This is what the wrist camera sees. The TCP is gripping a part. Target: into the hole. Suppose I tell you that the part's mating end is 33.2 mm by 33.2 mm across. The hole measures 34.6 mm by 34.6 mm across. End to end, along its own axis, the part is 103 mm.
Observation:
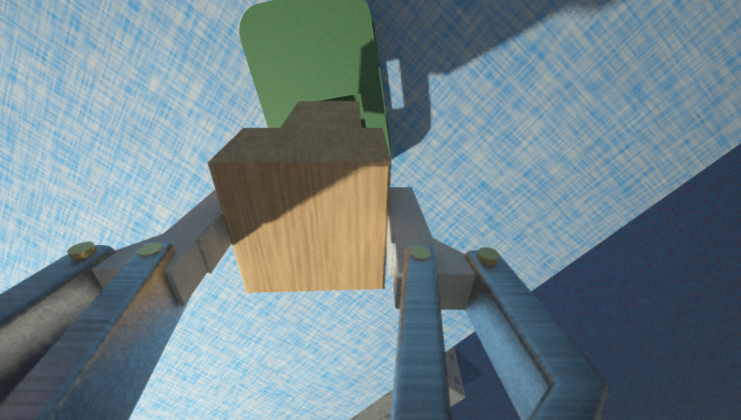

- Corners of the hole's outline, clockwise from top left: [309, 102], [360, 93], [369, 145], [322, 152]
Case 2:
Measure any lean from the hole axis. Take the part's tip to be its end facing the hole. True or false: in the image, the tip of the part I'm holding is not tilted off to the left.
False
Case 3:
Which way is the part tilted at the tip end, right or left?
Left
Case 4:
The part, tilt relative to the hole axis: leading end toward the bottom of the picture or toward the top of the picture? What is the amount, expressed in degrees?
Up, 5.4 deg
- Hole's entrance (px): [340, 124]
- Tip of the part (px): [330, 130]
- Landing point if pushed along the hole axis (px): [339, 120]
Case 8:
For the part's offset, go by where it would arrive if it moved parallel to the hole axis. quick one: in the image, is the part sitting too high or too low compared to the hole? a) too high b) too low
a
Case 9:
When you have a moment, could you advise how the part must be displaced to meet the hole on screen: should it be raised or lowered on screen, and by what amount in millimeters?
Lowered, 2.9 mm
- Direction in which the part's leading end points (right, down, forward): [-0.05, -0.54, 0.84]
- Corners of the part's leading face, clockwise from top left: [298, 100], [359, 101], [359, 157], [305, 158]
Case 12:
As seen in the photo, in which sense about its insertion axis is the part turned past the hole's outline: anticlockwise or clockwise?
clockwise
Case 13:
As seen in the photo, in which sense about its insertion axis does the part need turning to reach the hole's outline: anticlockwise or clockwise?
anticlockwise
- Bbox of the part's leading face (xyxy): [298, 100, 359, 158]
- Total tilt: 8.0 deg
